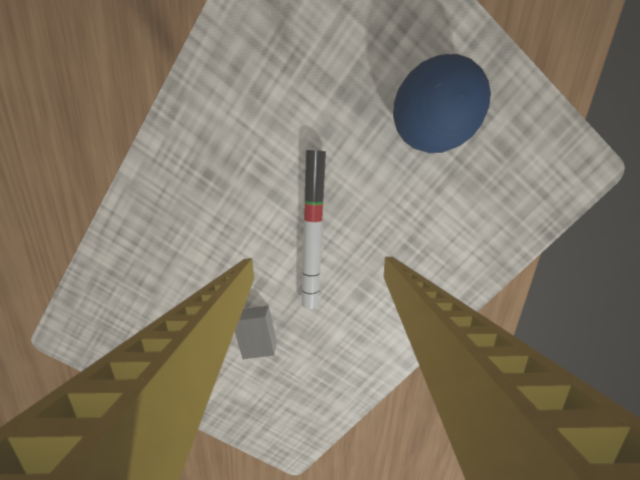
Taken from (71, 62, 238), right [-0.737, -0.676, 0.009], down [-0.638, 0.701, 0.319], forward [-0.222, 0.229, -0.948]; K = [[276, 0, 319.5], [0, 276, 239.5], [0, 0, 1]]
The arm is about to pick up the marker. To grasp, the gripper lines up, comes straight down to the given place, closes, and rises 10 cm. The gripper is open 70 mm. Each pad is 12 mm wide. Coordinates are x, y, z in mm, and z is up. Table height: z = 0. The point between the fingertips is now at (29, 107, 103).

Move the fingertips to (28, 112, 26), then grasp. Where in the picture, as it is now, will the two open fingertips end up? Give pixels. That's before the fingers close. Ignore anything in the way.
(271, 233) and (357, 232)

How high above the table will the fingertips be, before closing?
26 mm

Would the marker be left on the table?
Yes.
